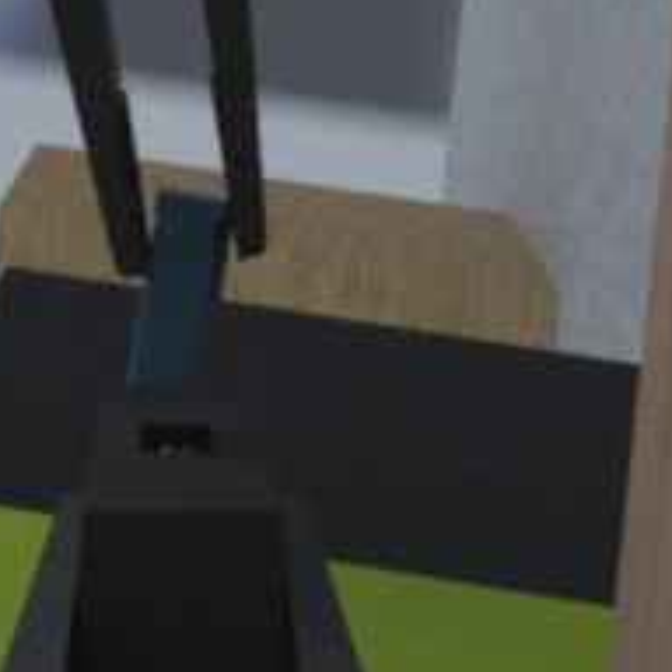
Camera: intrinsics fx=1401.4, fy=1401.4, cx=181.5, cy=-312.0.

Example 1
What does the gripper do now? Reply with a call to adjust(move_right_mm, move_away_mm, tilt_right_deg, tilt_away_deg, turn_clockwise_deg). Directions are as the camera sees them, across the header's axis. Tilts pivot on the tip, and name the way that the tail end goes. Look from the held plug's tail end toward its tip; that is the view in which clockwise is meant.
adjust(1.5, -1.0, -10, -4, -2)

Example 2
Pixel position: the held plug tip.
(161, 383)

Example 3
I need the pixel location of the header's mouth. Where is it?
(175, 437)

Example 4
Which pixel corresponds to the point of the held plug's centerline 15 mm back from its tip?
(186, 228)

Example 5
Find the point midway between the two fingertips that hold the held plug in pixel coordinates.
(192, 253)

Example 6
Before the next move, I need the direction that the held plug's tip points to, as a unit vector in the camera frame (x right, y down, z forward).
[-0.17, 0.94, -0.28]

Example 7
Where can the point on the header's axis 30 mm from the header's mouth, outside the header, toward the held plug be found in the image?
(175, 127)

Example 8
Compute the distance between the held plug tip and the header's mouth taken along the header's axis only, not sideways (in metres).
0.005 m

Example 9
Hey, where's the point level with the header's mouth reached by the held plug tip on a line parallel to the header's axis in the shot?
(160, 434)
